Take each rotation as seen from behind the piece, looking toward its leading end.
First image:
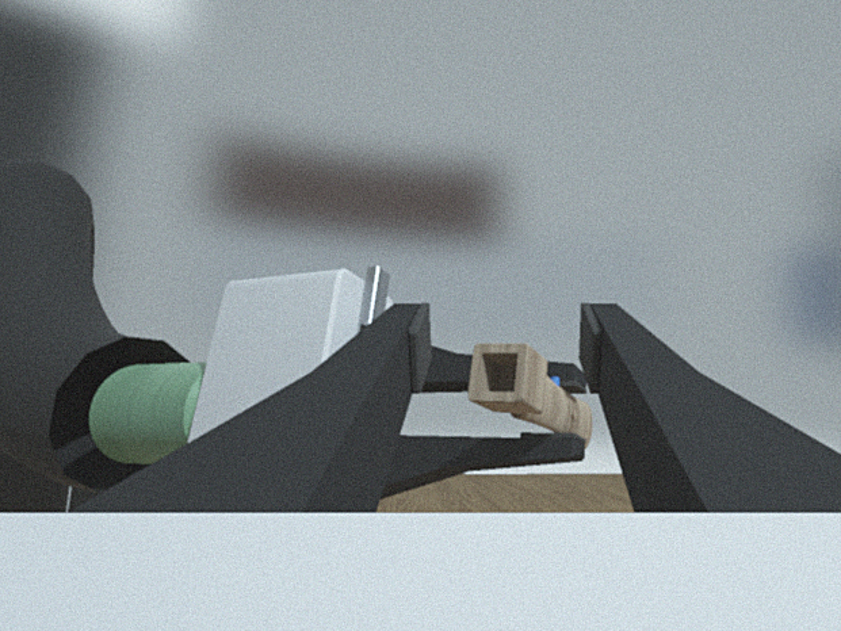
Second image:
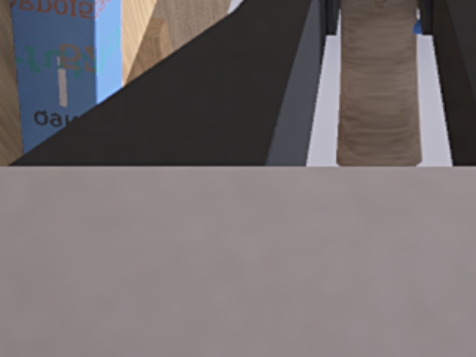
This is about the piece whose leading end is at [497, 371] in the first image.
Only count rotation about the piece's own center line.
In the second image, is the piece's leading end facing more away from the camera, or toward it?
Away
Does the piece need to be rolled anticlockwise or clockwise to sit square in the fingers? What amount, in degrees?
2° clockwise
